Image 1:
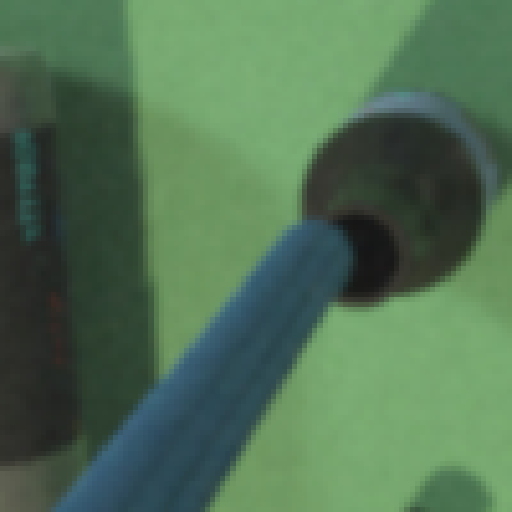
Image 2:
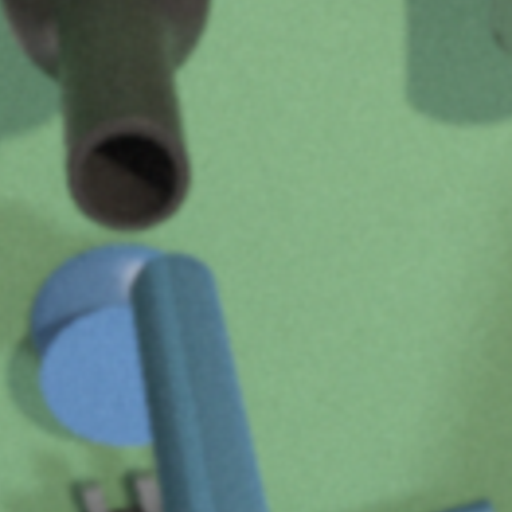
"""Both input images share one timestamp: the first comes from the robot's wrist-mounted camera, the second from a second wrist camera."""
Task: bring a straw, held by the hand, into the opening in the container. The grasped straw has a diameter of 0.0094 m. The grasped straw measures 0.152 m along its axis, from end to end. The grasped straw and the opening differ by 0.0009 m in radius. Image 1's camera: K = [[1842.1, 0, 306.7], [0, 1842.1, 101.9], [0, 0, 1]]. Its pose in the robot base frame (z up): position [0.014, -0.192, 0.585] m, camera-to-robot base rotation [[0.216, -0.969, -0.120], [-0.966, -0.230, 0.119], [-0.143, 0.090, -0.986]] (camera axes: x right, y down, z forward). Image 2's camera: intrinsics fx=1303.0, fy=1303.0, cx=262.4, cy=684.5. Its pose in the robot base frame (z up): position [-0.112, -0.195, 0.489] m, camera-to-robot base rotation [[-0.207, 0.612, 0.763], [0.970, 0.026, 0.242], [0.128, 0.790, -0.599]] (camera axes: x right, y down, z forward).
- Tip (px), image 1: (313, 258)
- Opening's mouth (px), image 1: (357, 256)
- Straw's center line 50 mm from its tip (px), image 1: (224, 384)
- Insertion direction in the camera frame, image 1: [0.14, -0.09, 0.99]
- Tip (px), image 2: (173, 292)
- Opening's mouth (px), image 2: (129, 179)
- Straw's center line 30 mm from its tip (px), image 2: (207, 475)
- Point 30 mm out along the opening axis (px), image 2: (149, 348)
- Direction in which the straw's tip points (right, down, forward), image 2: [-0.15, -0.75, 0.64]
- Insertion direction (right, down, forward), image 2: [-0.13, -0.79, 0.60]
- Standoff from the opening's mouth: 17.6 mm
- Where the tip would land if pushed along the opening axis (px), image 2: (159, 198)
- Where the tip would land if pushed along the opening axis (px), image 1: (332, 234)
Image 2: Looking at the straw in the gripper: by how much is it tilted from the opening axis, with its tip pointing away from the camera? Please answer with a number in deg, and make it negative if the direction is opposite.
3
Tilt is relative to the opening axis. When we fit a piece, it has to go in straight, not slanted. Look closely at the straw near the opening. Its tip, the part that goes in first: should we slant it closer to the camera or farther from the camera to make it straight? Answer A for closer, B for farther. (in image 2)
A
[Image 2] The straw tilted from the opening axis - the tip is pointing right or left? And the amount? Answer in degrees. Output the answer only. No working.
Left, 1 degree
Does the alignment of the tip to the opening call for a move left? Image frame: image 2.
Yes
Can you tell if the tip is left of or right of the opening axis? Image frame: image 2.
Right
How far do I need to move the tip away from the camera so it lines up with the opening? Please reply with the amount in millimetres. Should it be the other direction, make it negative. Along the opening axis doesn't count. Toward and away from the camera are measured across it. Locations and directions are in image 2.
-2.8
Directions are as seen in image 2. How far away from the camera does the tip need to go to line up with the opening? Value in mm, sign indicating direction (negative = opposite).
-2.8
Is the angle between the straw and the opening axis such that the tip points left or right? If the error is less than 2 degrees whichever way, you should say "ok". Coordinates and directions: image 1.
ok
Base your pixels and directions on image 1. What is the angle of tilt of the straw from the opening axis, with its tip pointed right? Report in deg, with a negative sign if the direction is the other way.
1
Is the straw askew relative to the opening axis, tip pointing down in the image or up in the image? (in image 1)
Up
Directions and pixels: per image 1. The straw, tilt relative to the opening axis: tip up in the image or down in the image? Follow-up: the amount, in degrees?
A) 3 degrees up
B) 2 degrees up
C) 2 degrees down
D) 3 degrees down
A
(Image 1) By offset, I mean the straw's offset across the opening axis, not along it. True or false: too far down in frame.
False
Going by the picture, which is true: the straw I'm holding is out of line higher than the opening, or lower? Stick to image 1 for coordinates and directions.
higher
